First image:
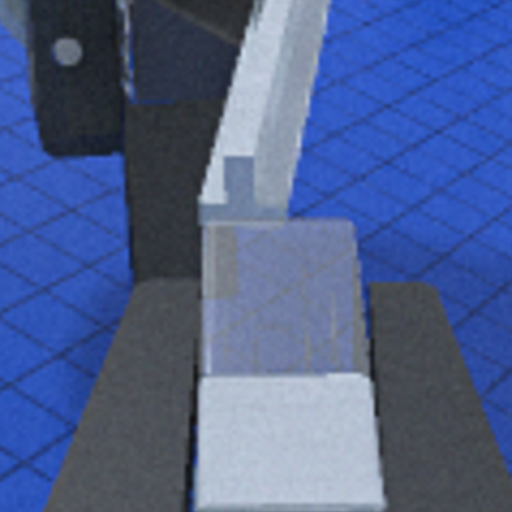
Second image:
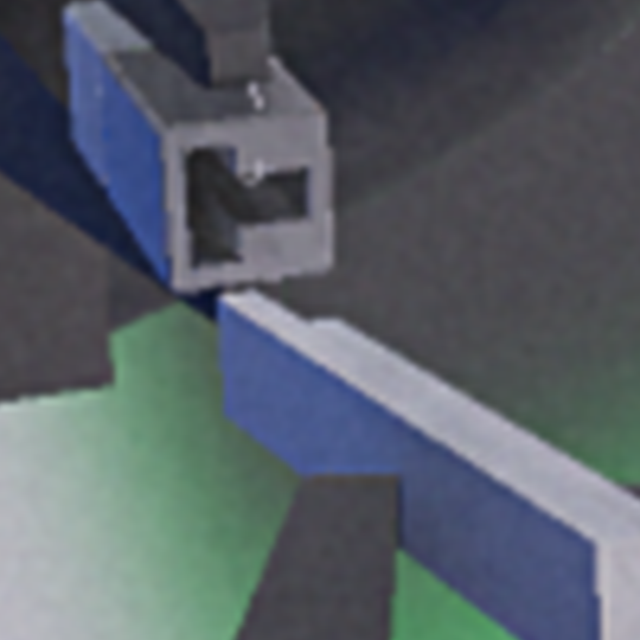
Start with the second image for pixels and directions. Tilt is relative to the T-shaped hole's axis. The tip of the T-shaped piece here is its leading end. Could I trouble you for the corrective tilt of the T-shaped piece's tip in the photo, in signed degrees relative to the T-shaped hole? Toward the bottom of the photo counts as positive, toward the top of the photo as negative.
-9°
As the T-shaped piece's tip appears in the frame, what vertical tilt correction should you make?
Tip tilted up
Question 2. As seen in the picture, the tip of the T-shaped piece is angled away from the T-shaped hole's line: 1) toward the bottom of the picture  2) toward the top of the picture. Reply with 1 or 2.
1
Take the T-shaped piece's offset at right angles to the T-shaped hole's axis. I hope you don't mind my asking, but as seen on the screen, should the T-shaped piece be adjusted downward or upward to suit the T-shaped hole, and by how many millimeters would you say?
Upward, 3 mm
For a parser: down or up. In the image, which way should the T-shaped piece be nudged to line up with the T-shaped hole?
up
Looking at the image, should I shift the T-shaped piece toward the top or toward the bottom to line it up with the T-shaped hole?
Shift it toward the top of the image.
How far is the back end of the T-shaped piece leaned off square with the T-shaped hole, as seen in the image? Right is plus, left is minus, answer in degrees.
4°
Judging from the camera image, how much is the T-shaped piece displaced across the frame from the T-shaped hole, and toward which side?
3 mm toward the left
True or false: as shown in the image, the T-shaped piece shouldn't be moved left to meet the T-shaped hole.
True
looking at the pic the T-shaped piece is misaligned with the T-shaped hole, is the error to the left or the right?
to the left
